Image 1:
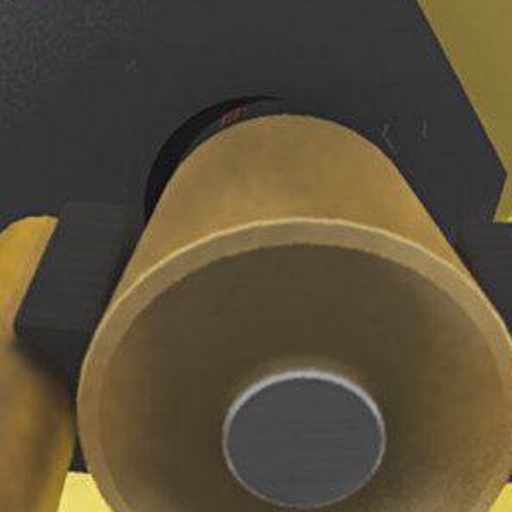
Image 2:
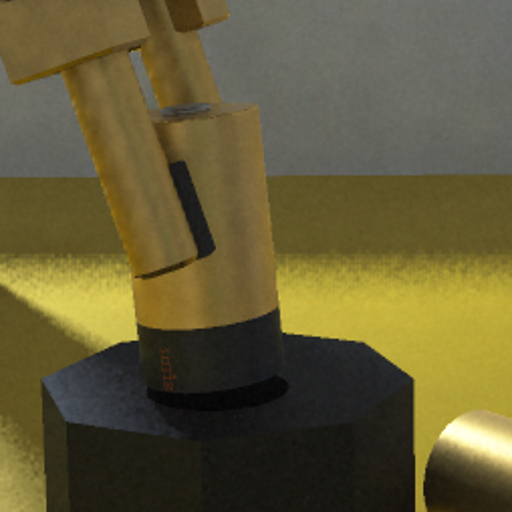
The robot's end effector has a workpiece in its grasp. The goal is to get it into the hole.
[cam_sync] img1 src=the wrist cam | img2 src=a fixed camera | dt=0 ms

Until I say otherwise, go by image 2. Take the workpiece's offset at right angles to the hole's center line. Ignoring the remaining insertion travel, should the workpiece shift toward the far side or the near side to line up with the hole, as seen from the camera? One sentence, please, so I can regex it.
It should shift toward the far side.
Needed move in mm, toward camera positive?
-3.7 mm
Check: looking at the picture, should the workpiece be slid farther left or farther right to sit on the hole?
Farther right
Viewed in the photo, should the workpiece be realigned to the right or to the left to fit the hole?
Right
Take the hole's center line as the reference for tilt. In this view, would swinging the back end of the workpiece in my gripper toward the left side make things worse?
Yes
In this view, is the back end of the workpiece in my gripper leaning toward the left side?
Yes
